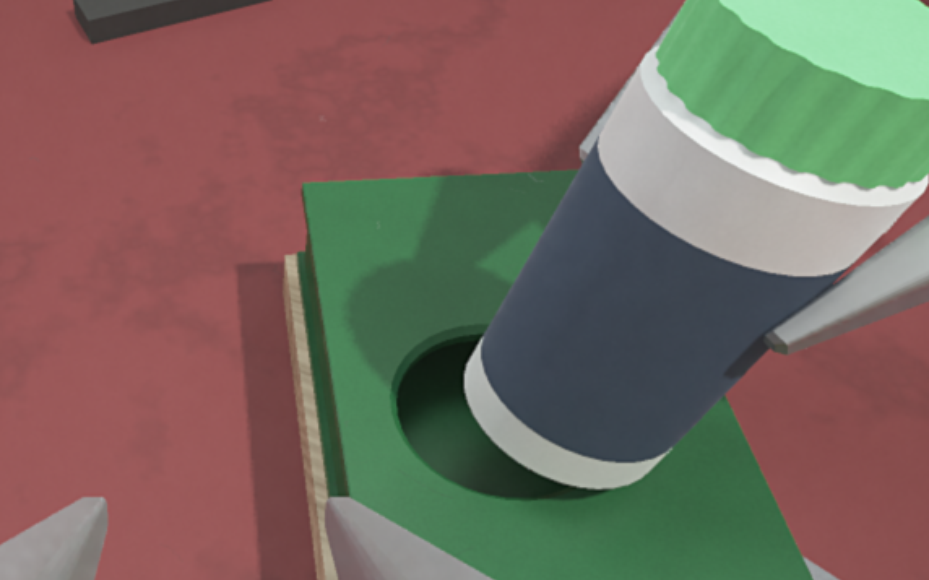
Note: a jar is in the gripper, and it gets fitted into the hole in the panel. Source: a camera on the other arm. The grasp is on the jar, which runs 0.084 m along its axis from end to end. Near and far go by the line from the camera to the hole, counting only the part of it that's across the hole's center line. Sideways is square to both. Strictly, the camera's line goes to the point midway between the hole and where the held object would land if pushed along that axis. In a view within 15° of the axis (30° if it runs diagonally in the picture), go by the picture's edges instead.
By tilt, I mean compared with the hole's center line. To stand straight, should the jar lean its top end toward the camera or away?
toward
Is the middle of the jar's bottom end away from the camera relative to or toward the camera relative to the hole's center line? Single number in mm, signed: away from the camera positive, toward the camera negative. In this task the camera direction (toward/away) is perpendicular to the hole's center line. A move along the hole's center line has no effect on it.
0
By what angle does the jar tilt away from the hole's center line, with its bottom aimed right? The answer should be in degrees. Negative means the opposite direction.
-7
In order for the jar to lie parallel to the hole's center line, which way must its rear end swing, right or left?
Left
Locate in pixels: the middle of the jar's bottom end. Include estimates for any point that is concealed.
[557, 411]
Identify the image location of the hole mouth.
[501, 406]
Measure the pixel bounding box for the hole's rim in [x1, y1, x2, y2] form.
[397, 329, 608, 493]
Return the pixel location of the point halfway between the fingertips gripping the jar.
[670, 248]
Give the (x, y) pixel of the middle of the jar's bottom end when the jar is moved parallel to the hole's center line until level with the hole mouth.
[549, 425]
